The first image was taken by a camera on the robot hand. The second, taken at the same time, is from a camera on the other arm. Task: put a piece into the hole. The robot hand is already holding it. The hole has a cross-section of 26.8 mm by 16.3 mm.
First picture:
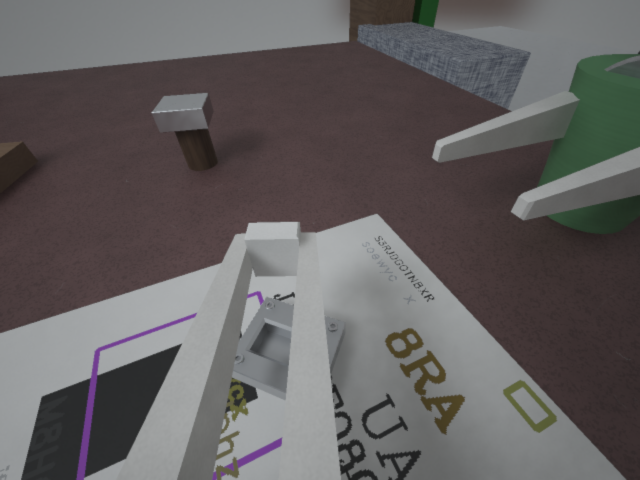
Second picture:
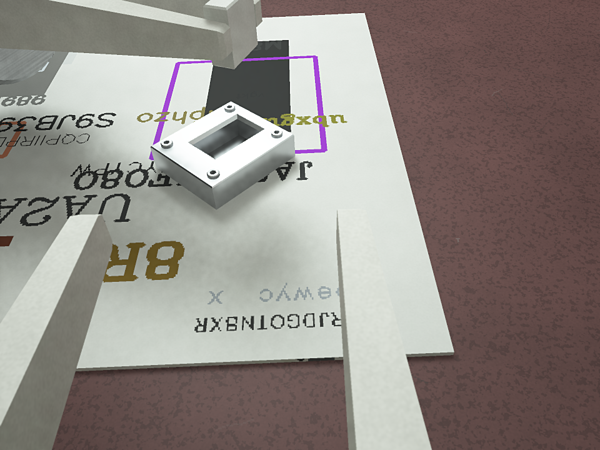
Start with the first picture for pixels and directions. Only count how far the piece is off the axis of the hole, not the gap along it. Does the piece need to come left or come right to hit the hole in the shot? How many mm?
Left, 7.7 mm
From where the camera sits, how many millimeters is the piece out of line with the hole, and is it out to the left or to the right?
7.7 mm, to the right
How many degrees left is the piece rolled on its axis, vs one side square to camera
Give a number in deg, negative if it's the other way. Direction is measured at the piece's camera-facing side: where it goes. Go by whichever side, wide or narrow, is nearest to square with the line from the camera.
14
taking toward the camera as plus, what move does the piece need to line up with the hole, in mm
+10.9 mm
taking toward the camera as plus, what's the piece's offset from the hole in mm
-10.9 mm
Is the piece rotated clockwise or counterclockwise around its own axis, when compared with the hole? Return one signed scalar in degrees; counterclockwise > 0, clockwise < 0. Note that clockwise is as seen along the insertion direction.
21
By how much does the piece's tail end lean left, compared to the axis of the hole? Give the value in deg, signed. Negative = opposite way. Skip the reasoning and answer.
0
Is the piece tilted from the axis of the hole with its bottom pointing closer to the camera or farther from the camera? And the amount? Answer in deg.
0°
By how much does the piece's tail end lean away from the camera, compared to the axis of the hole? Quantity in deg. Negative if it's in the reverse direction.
0
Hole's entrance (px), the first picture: (280, 342)
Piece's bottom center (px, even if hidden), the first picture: (280, 268)
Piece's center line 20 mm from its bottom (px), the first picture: (273, 235)
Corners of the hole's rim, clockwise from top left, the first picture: (264, 320), (310, 337), (297, 367), (249, 348)
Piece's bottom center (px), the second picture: (235, 56)
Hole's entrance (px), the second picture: (226, 135)
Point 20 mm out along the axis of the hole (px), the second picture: (220, 96)
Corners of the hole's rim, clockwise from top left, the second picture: (192, 142), (236, 116), (260, 129), (215, 156)
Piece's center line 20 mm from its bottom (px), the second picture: (229, 3)
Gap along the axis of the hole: 42.9 mm
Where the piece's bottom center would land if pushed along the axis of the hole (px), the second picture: (247, 146)
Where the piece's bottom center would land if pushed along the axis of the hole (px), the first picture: (290, 320)
